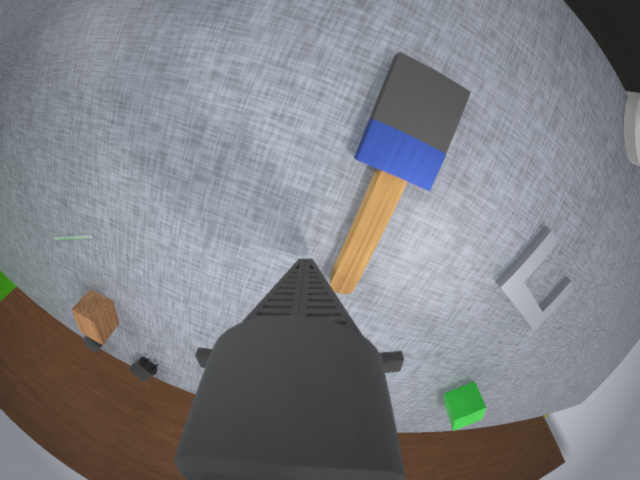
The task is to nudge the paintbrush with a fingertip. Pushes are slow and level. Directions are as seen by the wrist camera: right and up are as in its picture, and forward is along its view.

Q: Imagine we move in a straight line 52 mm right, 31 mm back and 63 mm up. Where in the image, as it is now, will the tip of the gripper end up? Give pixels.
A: (388, 159)

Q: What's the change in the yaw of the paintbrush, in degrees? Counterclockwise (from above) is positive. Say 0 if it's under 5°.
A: 0
